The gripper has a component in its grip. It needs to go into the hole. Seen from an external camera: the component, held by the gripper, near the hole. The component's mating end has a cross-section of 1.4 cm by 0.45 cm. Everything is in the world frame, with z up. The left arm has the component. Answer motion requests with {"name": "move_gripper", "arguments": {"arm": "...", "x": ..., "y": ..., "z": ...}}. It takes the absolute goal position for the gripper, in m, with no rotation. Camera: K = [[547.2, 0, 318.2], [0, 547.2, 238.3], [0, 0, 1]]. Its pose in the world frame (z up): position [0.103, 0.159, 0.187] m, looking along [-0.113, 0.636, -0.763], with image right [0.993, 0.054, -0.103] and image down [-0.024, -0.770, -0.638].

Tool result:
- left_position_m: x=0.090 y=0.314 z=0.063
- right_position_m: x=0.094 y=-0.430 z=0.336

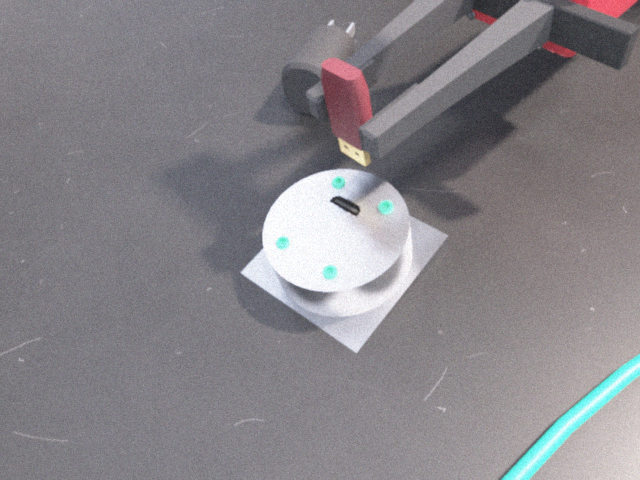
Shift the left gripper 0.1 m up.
{"name": "move_gripper", "arguments": {"arm": "left", "x": 0.090, "y": 0.314, "z": 0.163}}

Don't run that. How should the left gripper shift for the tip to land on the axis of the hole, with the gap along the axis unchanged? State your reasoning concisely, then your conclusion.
Now at x=0.090 y=0.314 z=0.063
Move by x=-0.007 y=-0.011 z=-0.002
x: 0.090 - 0.007 = 0.083
y: 0.314 - 0.011 = 0.303
z: 0.063 - 0.002 = 0.061
So: {"name": "move_gripper", "arguments": {"arm": "left", "x": 0.083, "y": 0.303, "z": 0.061}}
